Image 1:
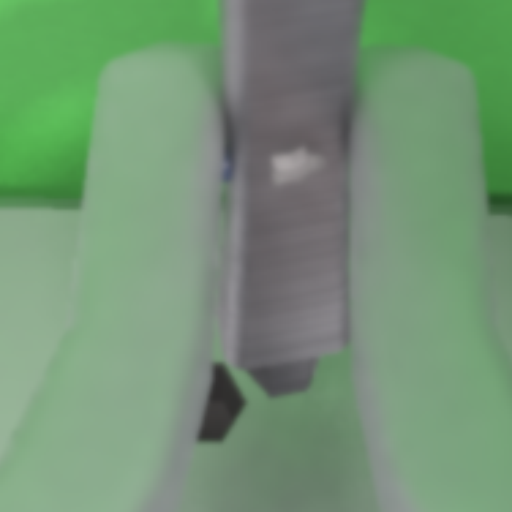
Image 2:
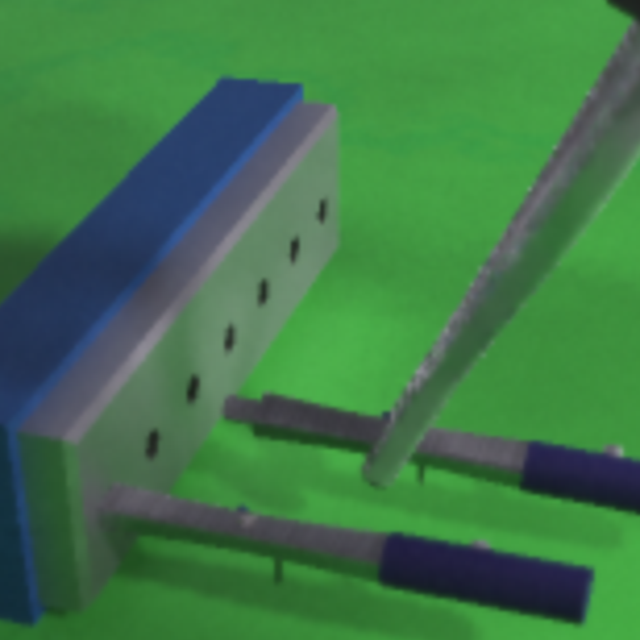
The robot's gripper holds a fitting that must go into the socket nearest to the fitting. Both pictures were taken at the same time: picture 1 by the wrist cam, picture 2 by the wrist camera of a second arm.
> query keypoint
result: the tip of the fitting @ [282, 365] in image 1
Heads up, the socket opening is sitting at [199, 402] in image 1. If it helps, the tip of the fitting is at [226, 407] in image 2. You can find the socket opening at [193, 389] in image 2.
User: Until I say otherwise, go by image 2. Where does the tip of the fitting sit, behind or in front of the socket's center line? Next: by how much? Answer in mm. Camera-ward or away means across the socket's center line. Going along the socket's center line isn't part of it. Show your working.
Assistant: Image 2: tip at [226, 407], socket at [193, 389]
Image 1: tip at [282, 365], socket at [199, 402]
Let g be the gap along the axis, d the offset away from image 2's camera, and s the offset downward in image 2
s ≈ 1.8 mm
In image 2 it looks 4.9 mm out along the axis: 0.94 g + 0.34 d = 4.9
In image 1 it looks 4.1 mm across the axis (right is positive): -0.8 d + 0.6 s = 4.1
Solving: g = 6.6 mm, d = -3.8 mm
Answer: In front, 3.8 mm
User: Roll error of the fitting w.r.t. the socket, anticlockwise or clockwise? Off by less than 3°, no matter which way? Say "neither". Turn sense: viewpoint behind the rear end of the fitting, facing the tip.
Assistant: Anticlockwise
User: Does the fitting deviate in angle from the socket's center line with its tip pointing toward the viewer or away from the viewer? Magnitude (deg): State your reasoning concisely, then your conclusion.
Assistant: If it were straight, the fitting would be seen about 72° from end-on
It's seen about 73° from end-on
Its rear end leans 73 - 72 = 1° away from the viewer, so its tip points toward the viewer
Answer: Toward, 1°
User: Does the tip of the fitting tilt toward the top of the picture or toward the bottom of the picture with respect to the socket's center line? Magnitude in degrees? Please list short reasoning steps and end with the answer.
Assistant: Tip at [226, 407]
50 mm back along its center line: [597, 479]
If it were straight, that would be at [598, 468]
The difference has a component of 10.8 px toward the bottom of the picture
At about 7.92 px/mm, that's 10.8 / 7.92 = 1.4 mm
Its rear end leans asin(1.4 / 50) = 2° that way, so its tip points toward the top of the picture
Answer: Up, 2°
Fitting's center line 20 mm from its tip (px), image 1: [286, 166]
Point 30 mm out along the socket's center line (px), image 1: [195, 131]
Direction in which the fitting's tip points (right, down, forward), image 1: [-0.05, 0.66, 0.75]
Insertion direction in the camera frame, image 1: [-0.06, 0.62, 0.78]
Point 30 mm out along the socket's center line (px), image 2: [402, 422]
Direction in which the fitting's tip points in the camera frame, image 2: [-0.93, -0.20, 0.30]
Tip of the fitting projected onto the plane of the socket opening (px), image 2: [182, 400]
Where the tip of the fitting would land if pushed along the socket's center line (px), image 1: [280, 414]
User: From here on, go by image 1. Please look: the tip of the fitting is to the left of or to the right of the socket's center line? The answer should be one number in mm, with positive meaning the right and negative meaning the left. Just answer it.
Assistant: 4.1
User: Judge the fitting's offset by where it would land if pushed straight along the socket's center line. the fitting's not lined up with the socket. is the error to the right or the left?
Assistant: to the right
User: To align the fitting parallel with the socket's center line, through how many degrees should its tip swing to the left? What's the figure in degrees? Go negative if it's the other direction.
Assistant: 1
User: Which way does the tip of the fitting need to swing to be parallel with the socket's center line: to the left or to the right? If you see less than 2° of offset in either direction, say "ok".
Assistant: ok
